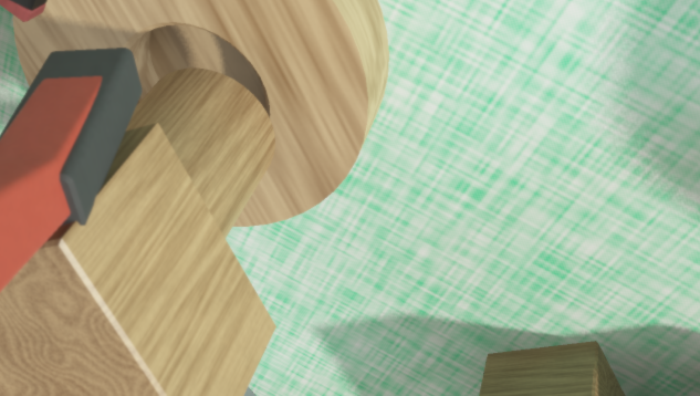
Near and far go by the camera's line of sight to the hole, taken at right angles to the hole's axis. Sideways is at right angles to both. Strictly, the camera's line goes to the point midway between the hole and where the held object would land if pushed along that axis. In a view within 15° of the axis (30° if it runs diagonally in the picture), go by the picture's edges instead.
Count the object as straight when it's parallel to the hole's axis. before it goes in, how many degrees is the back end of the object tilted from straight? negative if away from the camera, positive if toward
+2°
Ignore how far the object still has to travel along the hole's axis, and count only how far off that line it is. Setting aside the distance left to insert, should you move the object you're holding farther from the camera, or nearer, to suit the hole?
Farther
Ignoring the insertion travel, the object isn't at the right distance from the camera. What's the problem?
It's too close to the camera.
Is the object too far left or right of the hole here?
right
